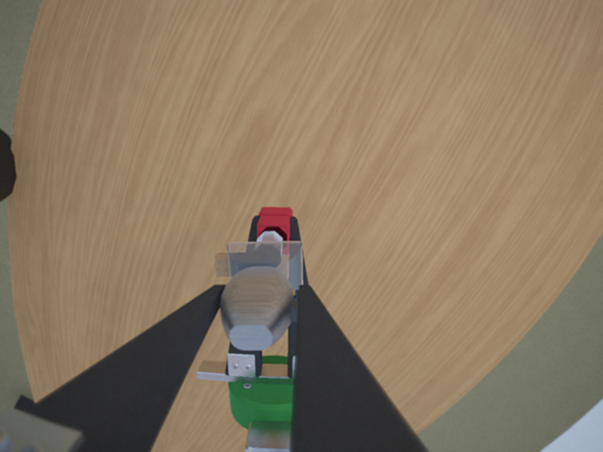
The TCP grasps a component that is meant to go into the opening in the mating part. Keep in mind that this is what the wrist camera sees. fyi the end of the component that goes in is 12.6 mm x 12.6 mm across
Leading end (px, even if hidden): (270, 242)
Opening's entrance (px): (273, 239)
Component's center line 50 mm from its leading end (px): (261, 286)
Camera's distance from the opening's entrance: 17.7 cm
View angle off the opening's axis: 18.1 degrees
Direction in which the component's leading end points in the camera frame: [-0.02, -0.29, 0.96]
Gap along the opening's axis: 2 mm
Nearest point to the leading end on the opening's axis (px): (272, 240)
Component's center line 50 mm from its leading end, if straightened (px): (261, 283)
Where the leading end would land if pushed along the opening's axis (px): (270, 241)
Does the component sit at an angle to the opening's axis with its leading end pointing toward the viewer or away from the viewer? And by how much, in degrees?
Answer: Toward, 1.2 degrees
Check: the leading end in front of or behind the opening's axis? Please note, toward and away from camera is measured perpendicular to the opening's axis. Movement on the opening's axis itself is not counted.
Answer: Behind
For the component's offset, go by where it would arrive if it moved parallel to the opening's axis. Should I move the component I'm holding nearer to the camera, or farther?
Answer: I should move it nearer.
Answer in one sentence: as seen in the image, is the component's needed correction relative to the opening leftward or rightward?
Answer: Its needed correction is rightward.
